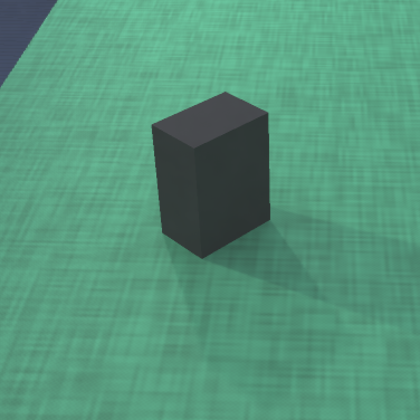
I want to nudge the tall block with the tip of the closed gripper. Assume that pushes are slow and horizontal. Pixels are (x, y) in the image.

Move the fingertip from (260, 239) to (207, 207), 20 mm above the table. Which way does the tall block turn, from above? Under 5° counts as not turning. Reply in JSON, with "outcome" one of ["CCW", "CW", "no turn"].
{"outcome": "CW"}
